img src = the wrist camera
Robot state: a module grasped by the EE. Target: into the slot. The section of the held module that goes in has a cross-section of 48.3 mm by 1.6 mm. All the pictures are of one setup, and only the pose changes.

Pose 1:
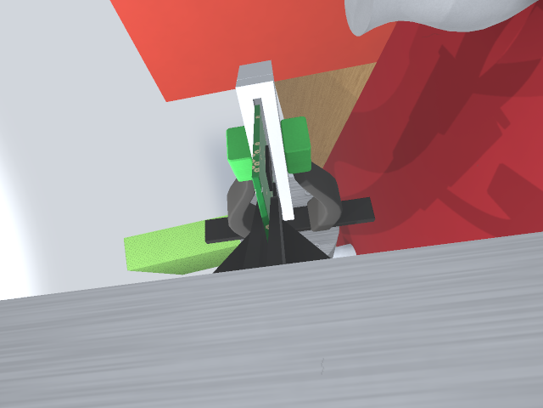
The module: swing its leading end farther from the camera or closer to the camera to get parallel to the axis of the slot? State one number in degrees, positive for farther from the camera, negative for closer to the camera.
0

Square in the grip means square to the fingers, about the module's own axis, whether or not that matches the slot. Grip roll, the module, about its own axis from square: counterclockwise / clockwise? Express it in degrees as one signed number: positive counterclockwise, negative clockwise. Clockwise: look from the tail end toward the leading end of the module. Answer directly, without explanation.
0

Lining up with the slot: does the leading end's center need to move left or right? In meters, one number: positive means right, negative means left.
0.000
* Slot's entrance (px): [269, 163]
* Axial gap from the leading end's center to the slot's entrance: 0.004 m

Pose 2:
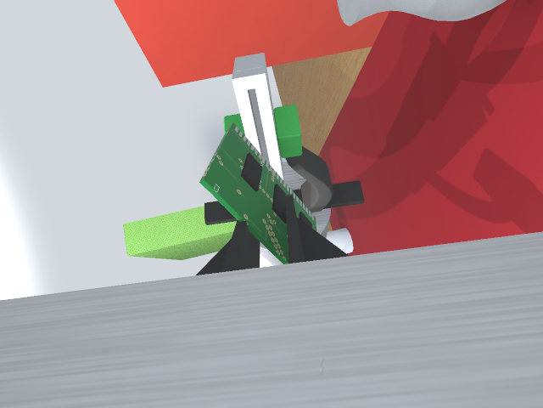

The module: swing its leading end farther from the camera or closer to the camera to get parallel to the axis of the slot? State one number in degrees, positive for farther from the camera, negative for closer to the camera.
-9

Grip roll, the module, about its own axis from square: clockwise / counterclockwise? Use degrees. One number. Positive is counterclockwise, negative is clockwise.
29

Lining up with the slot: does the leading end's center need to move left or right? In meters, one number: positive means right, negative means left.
-0.004
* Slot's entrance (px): [263, 148]
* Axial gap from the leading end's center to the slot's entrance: 0.018 m

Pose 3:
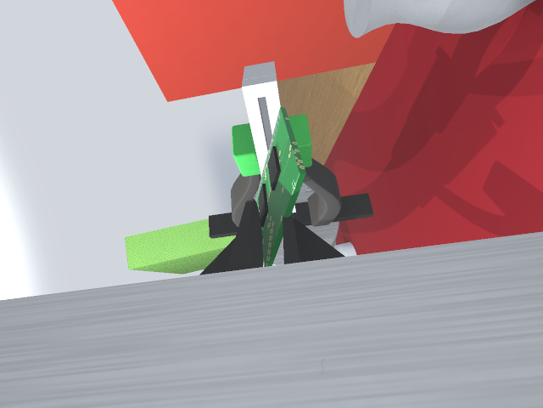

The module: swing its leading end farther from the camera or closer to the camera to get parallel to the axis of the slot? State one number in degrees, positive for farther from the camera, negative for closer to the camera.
-2

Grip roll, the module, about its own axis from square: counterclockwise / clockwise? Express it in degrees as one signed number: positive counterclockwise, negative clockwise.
-23

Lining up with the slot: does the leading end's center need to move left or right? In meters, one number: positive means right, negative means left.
0.003
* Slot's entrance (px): [272, 159]
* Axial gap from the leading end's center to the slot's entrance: 0.011 m

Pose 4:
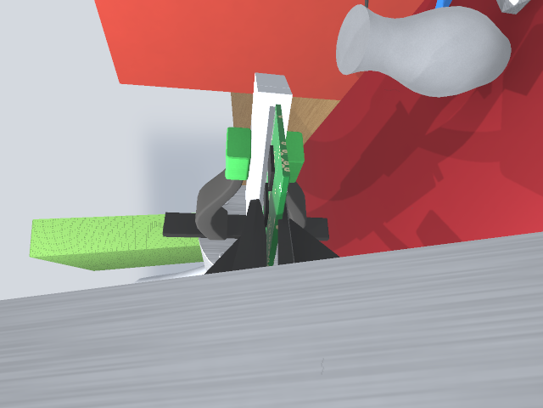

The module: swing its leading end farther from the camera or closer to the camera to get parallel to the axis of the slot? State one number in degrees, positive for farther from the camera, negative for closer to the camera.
1

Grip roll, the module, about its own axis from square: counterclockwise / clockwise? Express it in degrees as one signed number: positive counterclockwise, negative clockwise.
-16

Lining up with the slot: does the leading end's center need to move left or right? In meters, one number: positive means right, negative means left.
-0.001
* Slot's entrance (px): [266, 168]
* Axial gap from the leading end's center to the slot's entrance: 0.009 m

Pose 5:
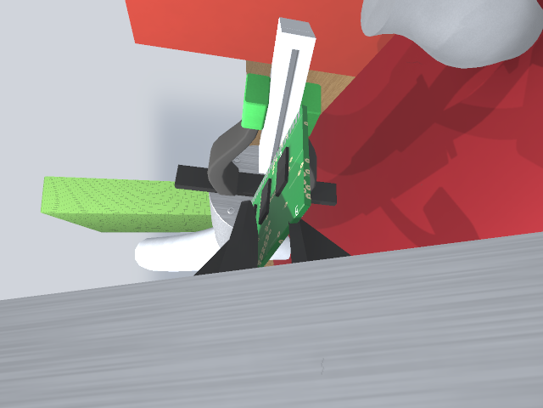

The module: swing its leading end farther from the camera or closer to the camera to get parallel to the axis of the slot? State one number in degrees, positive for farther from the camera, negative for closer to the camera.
6

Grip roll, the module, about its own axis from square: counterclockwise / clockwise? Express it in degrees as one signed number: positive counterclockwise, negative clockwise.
-31

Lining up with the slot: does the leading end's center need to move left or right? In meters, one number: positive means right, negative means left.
0.004
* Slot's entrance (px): [282, 115]
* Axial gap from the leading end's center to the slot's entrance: 0.024 m

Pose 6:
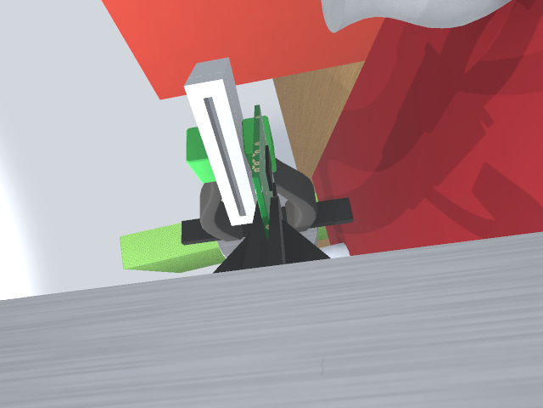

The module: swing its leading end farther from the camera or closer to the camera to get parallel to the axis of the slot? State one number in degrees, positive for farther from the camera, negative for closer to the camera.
0

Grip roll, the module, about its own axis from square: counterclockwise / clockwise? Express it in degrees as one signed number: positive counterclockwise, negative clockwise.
0

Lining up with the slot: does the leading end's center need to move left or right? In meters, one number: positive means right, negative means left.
-0.015
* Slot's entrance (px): [227, 165]
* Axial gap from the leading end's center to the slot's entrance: 0.000 m
